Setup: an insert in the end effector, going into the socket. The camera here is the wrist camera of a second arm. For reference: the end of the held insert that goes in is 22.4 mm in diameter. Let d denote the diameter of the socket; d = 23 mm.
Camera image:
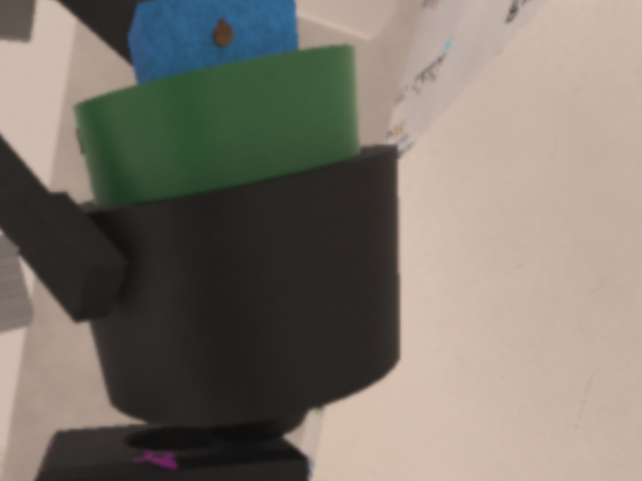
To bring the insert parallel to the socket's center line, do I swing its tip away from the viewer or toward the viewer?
toward

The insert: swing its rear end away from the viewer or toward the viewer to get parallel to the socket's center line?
away

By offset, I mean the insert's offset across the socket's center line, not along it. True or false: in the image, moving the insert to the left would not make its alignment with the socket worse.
True

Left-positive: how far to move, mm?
16.0 mm

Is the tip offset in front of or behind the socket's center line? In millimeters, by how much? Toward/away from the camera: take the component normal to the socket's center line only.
Can't tell exactly from this view: probably between 2.0 mm in front and 8.0 mm behind. I'd look again from closer, or from another side.
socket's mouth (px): (180, 436)
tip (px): (256, 421)
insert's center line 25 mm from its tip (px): (240, 300)
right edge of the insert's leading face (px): (304, 414)
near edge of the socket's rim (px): (178, 449)
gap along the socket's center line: 2.4 mm
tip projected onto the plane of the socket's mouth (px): (257, 433)
